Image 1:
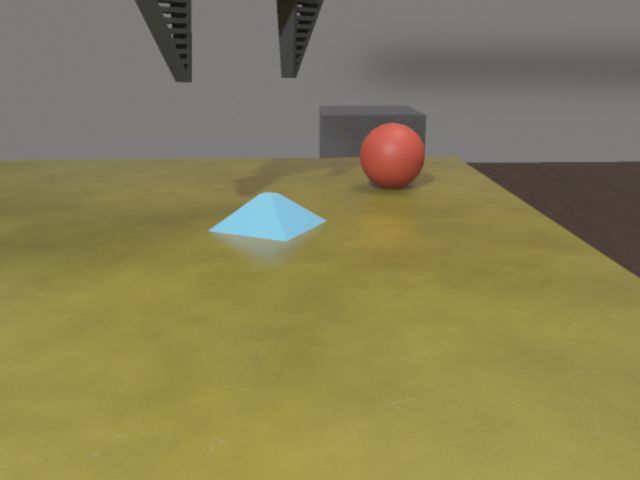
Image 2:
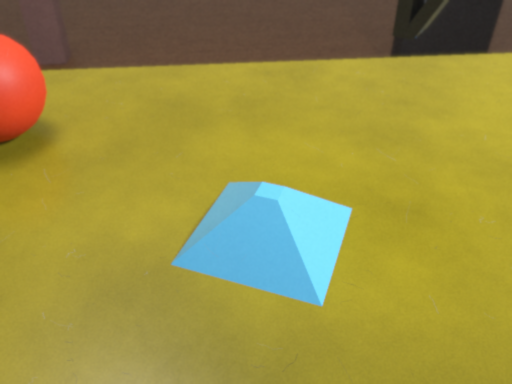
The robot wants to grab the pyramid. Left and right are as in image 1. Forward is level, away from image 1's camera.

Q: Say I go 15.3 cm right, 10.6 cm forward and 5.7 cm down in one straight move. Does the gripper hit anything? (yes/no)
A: no
